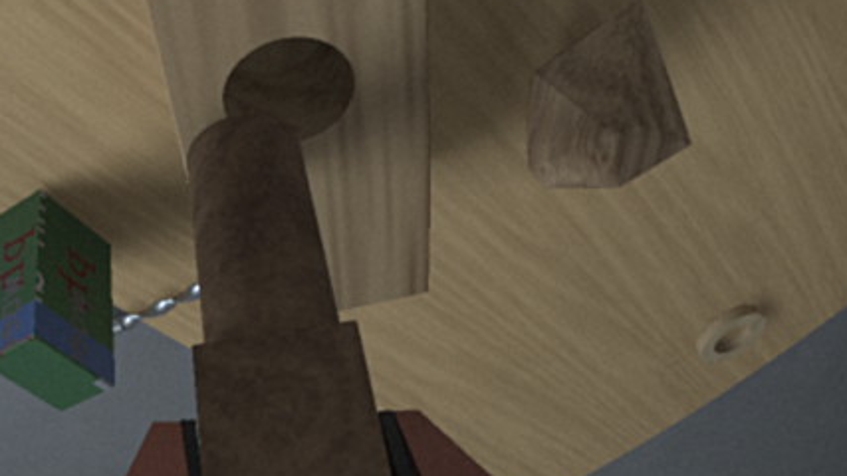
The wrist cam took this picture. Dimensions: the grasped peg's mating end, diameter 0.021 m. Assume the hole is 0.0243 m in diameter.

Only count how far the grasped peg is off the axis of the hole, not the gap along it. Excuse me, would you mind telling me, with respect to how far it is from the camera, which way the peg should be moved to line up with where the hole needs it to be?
Nearer the camera

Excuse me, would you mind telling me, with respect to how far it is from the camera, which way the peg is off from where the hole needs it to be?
Too far from the camera

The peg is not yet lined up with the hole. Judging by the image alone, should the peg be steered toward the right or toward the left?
Toward the right

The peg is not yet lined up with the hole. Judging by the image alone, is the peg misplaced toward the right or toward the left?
Toward the left

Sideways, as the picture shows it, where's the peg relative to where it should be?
Too far left
